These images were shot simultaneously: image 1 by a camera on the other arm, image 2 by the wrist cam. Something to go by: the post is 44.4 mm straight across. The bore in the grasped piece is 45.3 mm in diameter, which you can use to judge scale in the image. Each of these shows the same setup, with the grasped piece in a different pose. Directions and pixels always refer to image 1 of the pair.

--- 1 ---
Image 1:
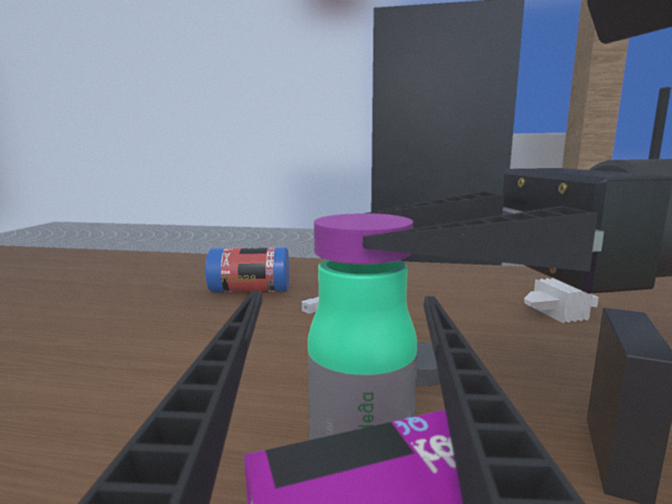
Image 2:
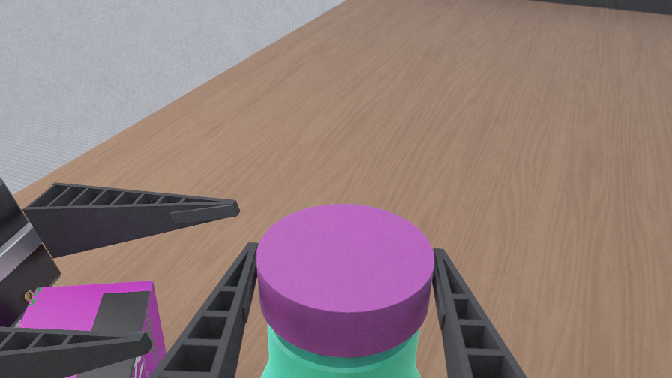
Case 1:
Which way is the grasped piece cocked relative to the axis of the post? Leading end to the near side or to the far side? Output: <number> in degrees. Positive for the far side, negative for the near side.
0
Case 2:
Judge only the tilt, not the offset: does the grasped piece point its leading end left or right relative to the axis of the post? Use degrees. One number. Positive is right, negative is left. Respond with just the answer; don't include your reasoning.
0
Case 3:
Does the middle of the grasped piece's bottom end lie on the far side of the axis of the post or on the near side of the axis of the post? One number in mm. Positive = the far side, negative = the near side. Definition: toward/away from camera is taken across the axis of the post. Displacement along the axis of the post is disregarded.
0.0
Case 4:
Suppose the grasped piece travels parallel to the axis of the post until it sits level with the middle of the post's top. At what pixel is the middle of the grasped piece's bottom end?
[362, 264]

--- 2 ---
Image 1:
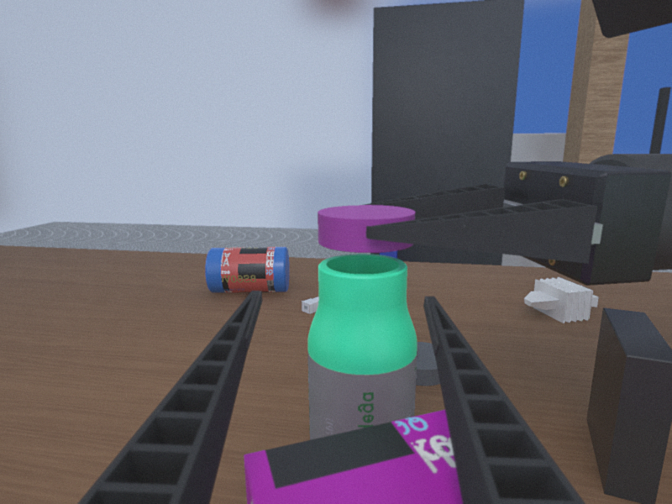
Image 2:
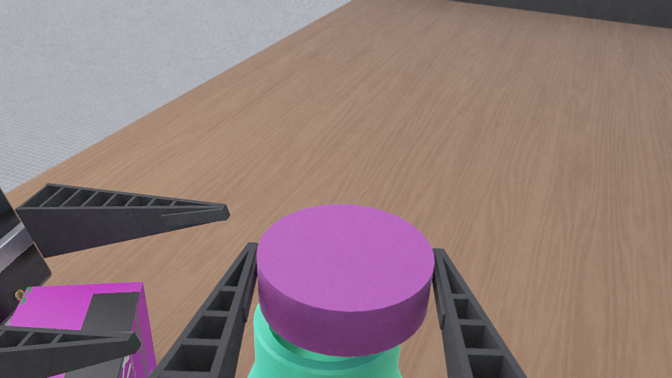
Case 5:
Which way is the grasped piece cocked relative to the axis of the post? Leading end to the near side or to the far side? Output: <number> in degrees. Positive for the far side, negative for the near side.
0
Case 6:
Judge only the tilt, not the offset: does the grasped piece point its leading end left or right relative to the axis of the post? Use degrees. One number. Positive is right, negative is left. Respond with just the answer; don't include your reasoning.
0
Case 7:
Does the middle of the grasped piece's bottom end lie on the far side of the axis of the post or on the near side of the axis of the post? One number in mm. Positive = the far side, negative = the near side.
+4.4
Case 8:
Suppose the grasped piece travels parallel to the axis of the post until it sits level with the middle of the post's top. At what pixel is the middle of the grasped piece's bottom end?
[365, 261]

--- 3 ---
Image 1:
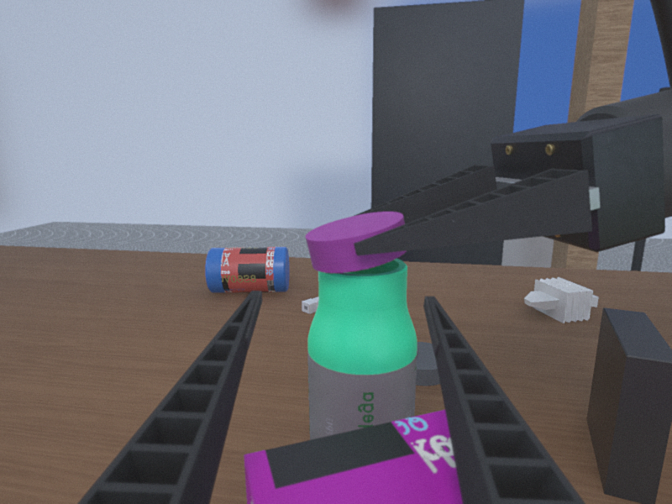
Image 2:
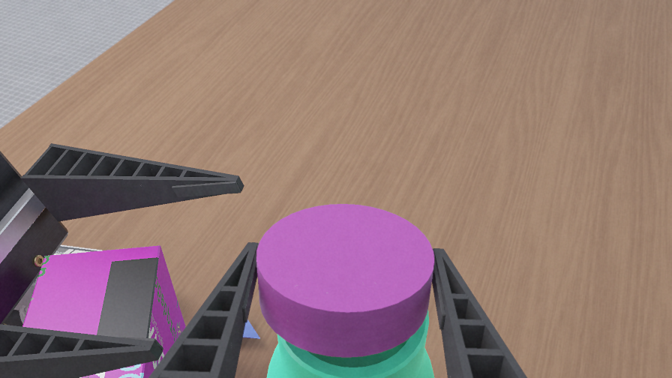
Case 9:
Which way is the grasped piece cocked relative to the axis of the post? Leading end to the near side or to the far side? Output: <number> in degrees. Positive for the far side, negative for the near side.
+2
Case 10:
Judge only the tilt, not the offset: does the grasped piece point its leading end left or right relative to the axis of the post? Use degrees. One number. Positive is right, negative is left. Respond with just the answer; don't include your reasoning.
+12
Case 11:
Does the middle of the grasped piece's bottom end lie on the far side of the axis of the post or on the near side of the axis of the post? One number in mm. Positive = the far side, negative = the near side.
-2.8
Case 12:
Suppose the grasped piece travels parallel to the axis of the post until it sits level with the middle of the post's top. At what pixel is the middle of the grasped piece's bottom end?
[360, 265]

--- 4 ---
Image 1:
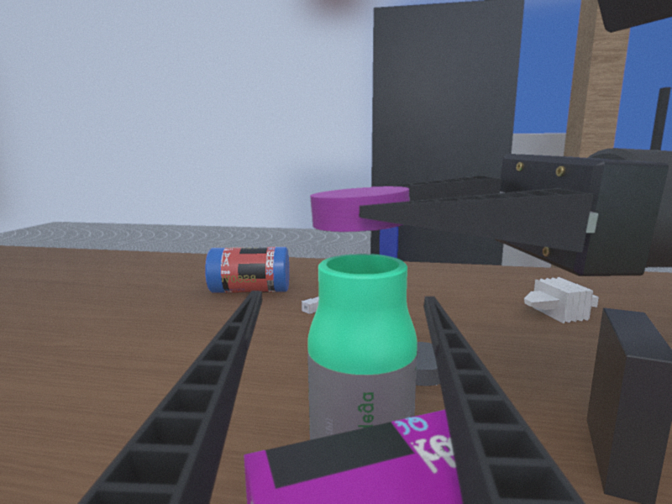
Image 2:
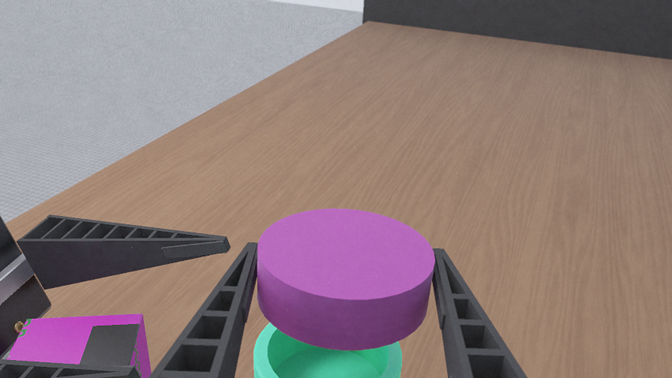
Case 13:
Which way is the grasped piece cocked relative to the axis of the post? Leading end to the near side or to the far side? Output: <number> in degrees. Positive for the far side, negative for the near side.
-1
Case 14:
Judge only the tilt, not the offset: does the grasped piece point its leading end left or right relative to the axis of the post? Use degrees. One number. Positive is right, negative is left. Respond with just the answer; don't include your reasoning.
+4
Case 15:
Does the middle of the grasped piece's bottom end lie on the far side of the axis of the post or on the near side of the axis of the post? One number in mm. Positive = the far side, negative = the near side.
+3.2
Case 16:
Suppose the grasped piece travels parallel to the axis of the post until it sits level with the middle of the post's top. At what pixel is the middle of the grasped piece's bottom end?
[360, 262]

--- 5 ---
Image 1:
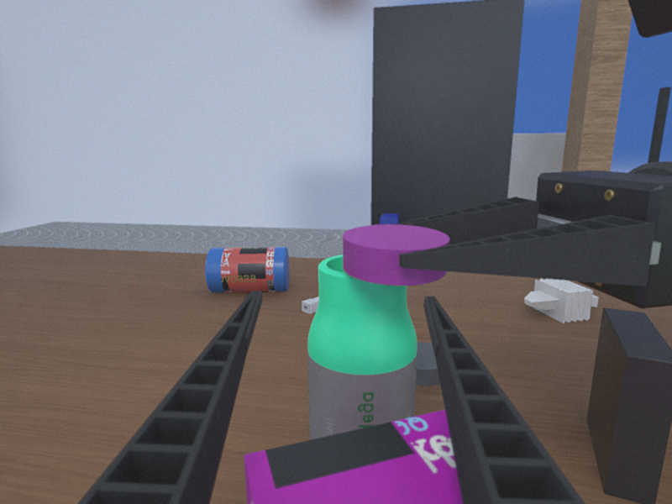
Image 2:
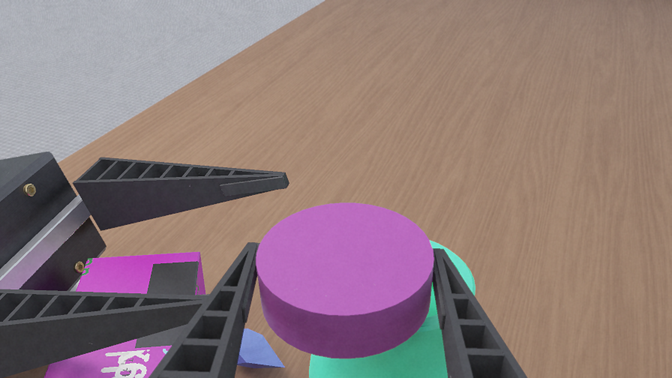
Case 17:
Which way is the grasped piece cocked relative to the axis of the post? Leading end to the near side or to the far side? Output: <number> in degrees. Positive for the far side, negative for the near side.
+2
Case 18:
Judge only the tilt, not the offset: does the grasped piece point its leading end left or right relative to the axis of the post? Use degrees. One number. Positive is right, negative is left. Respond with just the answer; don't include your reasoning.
-1
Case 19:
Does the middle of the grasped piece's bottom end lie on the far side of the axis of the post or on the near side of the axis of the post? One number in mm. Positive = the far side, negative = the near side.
-13.2
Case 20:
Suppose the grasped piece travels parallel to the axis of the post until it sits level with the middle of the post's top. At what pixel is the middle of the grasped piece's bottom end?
[393, 272]

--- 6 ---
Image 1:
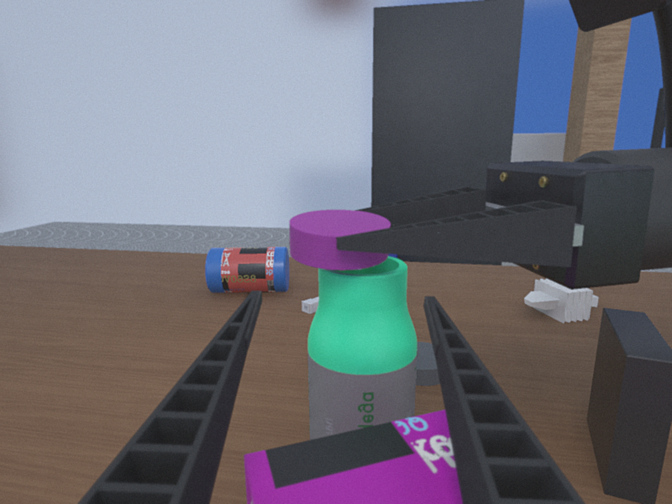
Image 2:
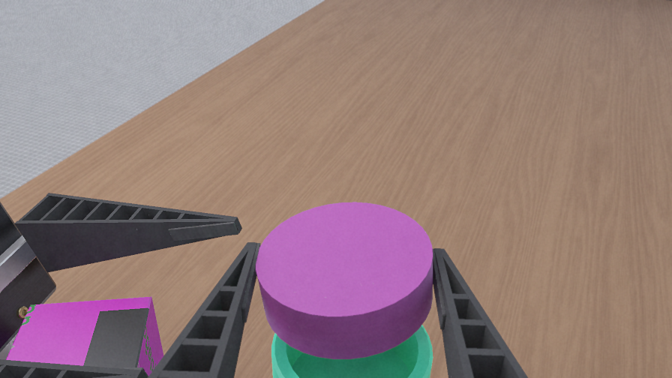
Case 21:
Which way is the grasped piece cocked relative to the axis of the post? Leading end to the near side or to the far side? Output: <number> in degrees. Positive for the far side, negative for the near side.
+6
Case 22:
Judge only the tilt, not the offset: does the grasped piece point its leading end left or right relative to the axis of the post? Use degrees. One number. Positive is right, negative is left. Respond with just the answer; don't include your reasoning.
-2
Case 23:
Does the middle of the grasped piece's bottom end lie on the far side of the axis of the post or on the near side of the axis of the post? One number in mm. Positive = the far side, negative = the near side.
-4.1
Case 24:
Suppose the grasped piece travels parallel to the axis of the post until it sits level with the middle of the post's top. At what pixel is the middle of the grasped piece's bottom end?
[339, 266]
